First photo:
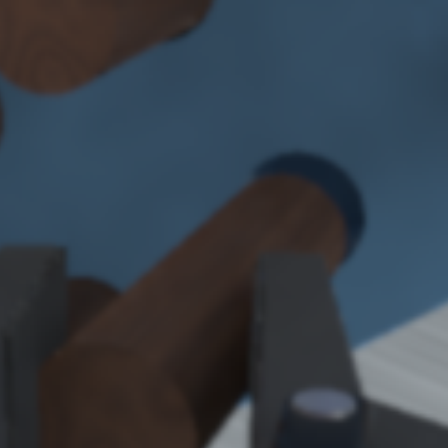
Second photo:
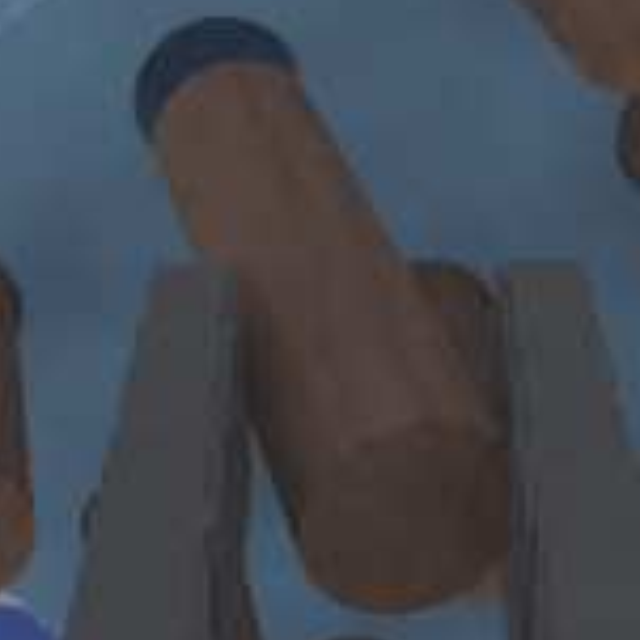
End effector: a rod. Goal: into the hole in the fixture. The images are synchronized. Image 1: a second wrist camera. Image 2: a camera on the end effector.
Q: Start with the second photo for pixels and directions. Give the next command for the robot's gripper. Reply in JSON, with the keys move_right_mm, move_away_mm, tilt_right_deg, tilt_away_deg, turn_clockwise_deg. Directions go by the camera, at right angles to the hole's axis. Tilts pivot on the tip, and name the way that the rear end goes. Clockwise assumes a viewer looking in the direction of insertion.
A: {"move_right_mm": -0.2, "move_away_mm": -0.2, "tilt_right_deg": -2, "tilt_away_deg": -2, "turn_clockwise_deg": 0}
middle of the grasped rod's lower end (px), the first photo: (284, 235)
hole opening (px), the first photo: (300, 215)
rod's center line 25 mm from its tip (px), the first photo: (235, 289)
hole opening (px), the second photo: (219, 97)
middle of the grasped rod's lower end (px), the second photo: (236, 137)
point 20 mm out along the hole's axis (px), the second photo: (247, 171)
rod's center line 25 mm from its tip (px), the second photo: (286, 244)
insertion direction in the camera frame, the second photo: [-0.23, -0.44, 0.87]
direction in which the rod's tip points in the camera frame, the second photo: [-0.27, -0.45, 0.85]
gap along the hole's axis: 11.1 mm
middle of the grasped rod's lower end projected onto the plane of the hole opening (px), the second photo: (221, 98)
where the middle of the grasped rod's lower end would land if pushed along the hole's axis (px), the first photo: (299, 214)
